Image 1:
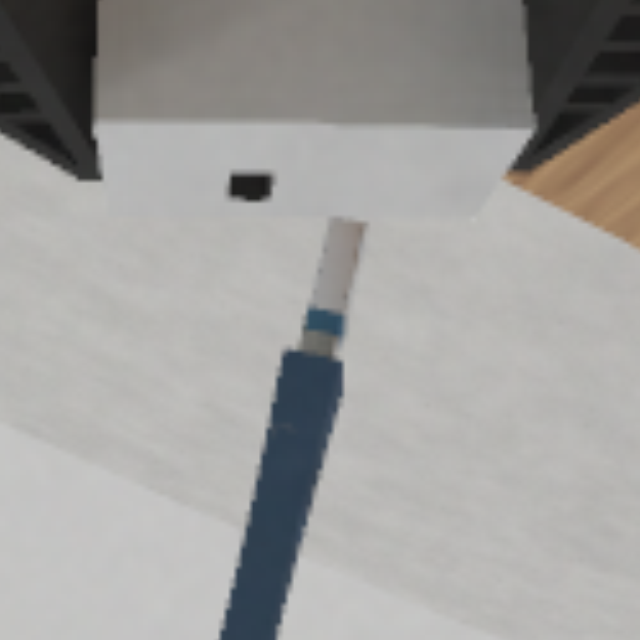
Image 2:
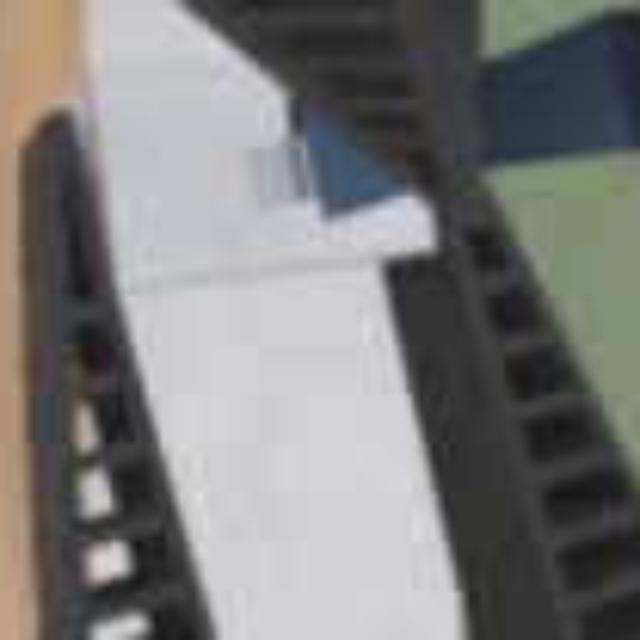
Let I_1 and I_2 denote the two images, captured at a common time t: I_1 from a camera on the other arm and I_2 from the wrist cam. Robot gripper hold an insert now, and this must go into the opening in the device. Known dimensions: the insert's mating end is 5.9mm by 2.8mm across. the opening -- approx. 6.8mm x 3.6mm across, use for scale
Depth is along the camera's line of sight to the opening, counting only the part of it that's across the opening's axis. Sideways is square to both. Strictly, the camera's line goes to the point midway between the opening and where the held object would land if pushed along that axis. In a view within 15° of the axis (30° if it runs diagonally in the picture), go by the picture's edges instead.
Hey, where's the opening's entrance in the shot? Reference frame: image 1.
(250, 186)
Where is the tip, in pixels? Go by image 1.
(348, 232)
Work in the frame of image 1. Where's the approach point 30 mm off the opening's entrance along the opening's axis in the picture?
(254, 552)
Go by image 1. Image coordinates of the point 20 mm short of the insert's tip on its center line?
(288, 480)
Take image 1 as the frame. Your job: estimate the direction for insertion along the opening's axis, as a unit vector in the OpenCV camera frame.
[-0.02, -0.97, 0.23]
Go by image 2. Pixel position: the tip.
(260, 181)
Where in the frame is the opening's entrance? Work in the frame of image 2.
(305, 126)
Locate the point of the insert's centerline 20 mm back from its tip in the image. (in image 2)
(387, 145)
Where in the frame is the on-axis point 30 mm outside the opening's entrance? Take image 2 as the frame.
(425, 62)
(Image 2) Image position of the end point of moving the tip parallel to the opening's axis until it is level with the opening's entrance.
(242, 189)
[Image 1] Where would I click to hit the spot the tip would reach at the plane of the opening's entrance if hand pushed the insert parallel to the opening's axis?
(346, 163)
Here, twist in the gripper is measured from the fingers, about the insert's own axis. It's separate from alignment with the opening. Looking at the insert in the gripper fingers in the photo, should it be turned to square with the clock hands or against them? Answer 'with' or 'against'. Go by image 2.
with
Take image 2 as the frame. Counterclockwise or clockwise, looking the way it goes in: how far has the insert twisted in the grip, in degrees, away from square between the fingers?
counterclockwise, 19 degrees
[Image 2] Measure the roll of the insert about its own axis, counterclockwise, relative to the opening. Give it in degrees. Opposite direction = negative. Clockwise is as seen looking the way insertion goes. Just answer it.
+8
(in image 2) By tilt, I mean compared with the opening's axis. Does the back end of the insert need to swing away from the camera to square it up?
No
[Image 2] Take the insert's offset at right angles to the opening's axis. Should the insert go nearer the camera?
No
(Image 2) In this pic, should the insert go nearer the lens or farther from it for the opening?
Farther
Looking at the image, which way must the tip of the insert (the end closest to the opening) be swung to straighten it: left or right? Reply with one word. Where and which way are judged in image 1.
left
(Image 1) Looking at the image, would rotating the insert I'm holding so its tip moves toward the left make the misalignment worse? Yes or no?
No
